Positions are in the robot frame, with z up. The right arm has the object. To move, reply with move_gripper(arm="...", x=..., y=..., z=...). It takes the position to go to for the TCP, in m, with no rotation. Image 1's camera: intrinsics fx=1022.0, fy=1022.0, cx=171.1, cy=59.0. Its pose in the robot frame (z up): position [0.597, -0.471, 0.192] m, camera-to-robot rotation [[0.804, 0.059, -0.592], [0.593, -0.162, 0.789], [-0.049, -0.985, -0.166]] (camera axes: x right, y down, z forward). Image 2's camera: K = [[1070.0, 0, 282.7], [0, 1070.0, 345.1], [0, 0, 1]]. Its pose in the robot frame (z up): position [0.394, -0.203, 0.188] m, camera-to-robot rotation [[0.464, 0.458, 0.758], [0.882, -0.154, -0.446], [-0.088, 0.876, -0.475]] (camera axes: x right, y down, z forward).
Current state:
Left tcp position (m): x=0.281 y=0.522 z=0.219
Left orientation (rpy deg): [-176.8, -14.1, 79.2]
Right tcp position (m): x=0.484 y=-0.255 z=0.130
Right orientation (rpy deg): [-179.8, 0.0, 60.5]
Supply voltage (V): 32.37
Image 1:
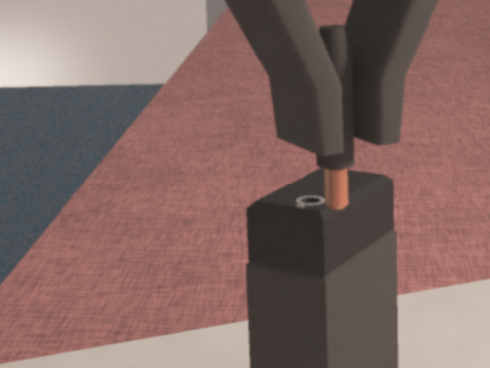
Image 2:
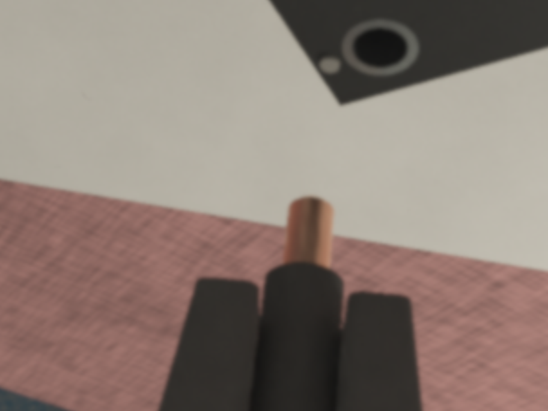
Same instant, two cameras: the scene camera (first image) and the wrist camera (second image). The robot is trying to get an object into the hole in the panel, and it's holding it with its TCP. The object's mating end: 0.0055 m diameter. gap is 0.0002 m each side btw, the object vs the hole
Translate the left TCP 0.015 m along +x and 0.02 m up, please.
move_gripper(arm="left", x=0.296, y=0.522, z=0.239)

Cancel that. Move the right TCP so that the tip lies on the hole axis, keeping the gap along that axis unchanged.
move_gripper(arm="right", x=0.468, y=-0.240, z=0.130)

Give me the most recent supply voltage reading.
32.37 V
